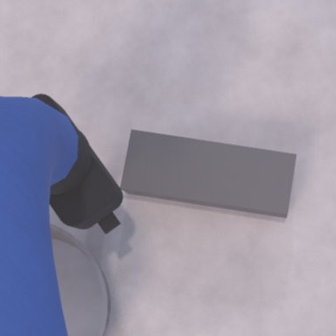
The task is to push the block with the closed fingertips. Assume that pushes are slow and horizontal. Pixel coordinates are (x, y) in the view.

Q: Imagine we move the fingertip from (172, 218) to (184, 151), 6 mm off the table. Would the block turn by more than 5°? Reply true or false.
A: true
